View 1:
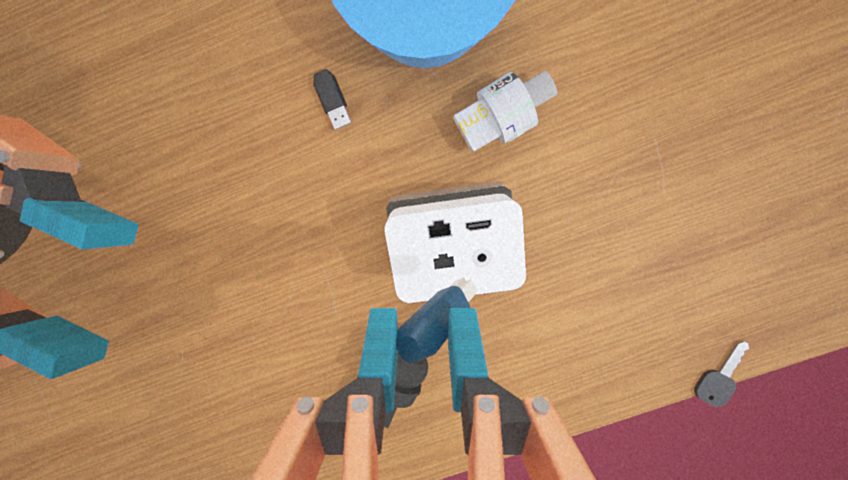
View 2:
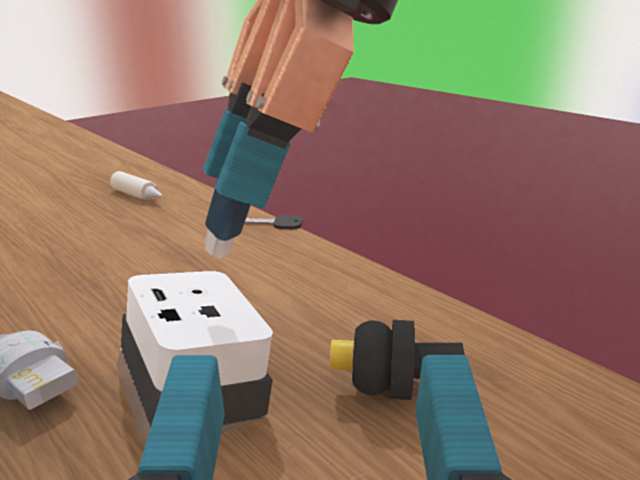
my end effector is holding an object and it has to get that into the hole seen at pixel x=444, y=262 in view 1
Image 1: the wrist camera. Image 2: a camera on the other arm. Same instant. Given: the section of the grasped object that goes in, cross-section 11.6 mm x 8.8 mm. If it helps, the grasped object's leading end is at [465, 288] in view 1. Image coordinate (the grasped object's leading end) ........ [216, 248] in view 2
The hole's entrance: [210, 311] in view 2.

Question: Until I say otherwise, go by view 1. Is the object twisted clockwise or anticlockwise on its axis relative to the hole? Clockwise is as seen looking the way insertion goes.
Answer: anticlockwise

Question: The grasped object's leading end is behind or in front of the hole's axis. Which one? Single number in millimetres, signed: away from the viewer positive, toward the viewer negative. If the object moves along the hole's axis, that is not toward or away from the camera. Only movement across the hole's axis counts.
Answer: 4

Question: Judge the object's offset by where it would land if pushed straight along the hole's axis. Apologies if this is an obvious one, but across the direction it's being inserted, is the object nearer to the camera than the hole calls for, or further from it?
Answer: further

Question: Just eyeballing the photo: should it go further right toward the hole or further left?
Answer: It should go further left.

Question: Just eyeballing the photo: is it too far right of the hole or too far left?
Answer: It's too far right.
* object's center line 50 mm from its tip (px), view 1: [415, 342]
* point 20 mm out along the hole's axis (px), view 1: [446, 276]
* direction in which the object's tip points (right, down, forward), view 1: [0.48, -0.29, 0.83]
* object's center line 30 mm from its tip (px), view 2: [230, 205]
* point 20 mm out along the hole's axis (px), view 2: [214, 274]
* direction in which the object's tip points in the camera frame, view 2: [-0.33, 0.65, 0.69]
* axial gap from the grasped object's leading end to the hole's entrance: 30 mm
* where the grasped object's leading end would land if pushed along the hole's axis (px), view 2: [210, 303]
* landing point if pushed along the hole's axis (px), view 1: [459, 265]
